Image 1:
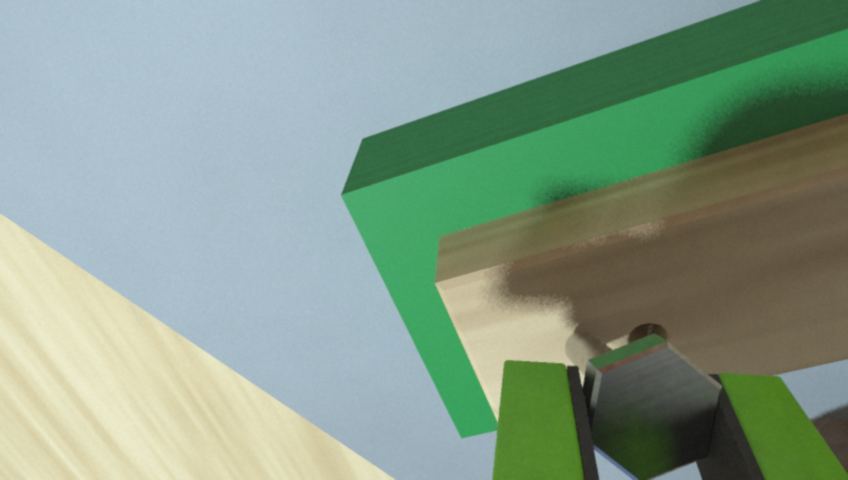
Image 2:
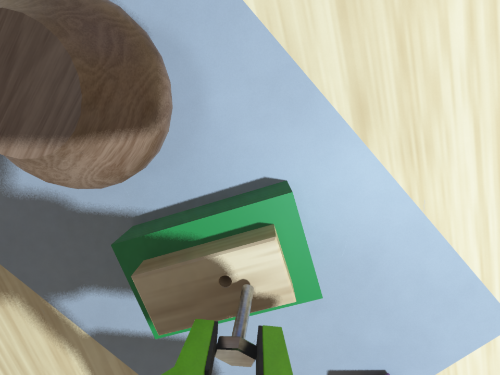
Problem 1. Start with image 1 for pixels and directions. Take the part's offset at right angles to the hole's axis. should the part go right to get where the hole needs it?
yes
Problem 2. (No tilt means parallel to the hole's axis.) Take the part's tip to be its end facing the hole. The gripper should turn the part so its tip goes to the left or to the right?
So the tip goes to the right.
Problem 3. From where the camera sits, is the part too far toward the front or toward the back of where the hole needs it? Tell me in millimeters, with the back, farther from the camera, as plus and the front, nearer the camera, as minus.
-4 mm
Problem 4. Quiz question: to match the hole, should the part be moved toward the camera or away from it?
Away from it
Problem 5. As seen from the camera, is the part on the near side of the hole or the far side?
near
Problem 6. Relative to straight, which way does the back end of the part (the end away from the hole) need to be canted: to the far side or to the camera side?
Far side
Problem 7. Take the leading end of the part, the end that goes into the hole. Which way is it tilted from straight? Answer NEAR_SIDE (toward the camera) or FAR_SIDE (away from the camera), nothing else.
FAR_SIDE
